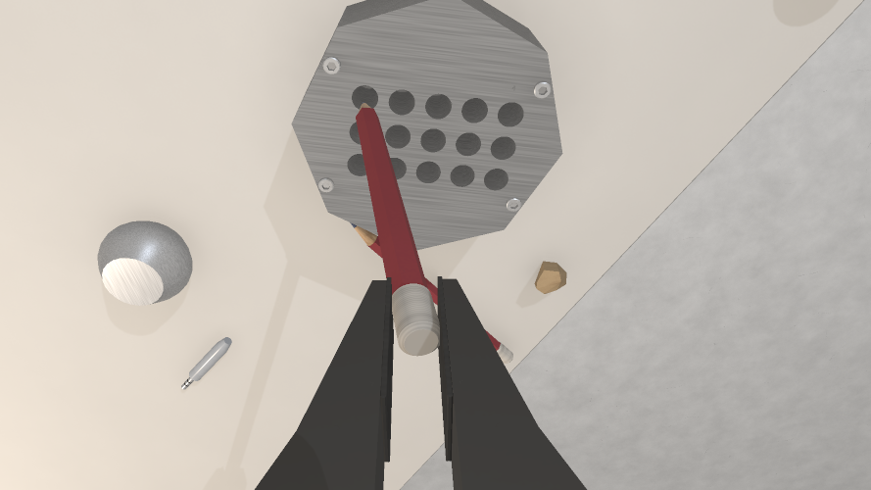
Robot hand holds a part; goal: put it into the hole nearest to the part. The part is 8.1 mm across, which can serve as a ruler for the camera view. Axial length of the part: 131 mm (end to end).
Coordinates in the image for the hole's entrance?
(365, 98)
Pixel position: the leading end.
(363, 102)
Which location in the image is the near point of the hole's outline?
(367, 85)
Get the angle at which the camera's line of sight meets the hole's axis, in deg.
19.6°
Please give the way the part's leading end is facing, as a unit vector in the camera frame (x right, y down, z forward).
[-0.14, -0.51, 0.85]
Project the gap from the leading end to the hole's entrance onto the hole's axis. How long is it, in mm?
8.9 mm
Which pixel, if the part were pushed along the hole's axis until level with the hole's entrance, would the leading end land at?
(365, 94)
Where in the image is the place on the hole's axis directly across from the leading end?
(363, 106)
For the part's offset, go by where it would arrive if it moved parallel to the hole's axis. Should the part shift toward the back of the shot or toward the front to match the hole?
Toward the back
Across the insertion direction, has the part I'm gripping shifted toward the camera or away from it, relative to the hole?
It has shifted toward the camera.
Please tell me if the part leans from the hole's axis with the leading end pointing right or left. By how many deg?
left, 7.7°
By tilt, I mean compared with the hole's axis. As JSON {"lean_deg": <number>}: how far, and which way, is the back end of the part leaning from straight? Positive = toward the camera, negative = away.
{"lean_deg": 2.7}
